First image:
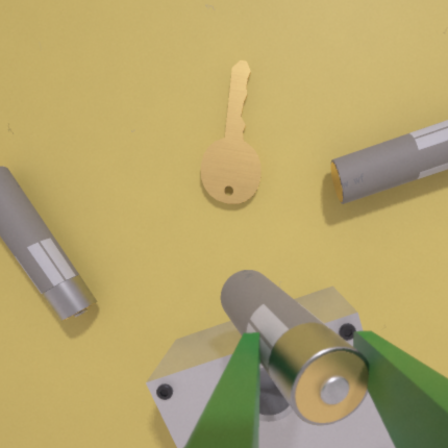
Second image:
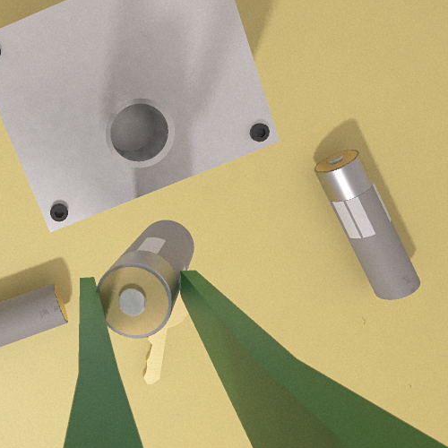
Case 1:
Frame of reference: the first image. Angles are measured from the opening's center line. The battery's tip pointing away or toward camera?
toward

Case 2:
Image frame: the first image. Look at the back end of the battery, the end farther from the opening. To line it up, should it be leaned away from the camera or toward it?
Toward it

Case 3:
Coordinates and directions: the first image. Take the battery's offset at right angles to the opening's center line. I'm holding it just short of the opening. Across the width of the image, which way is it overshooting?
To the left.

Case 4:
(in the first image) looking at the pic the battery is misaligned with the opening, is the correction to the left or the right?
to the right

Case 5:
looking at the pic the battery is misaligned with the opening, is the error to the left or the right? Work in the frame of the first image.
to the left

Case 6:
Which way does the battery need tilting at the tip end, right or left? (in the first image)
Right

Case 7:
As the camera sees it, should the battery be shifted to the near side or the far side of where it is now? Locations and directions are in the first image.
the far side

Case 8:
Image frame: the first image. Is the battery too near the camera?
Yes
